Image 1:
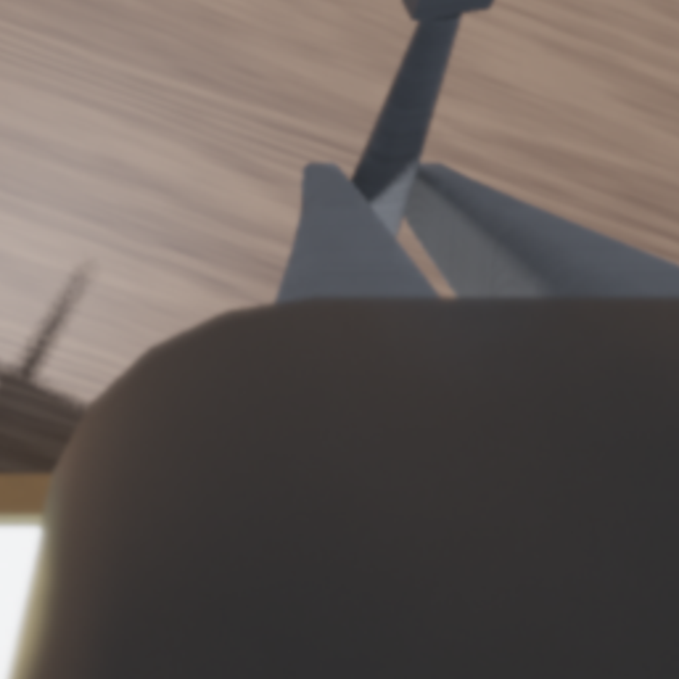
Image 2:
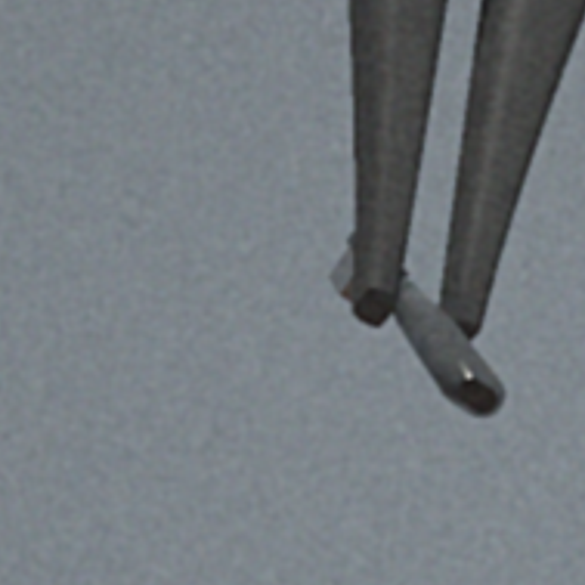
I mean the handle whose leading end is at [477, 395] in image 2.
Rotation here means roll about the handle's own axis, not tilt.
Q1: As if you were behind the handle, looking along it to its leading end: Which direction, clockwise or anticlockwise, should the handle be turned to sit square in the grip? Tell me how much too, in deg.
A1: clockwise, 13.6°
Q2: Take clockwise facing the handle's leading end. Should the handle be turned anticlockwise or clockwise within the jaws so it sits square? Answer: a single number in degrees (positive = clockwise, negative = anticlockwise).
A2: -13.6
